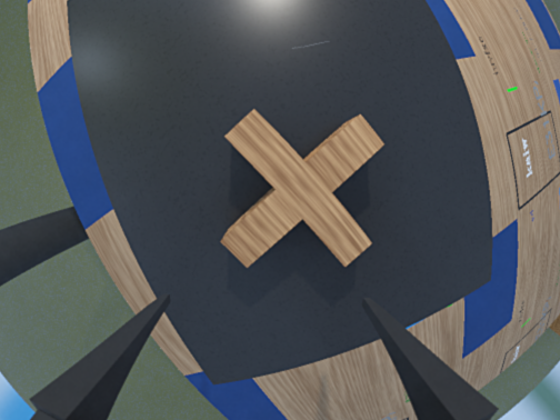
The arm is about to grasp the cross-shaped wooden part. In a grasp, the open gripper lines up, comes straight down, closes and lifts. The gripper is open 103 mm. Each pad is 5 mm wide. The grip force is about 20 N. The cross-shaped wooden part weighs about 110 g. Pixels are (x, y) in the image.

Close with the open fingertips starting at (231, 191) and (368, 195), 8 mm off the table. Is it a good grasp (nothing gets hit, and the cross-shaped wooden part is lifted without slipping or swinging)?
Yes.
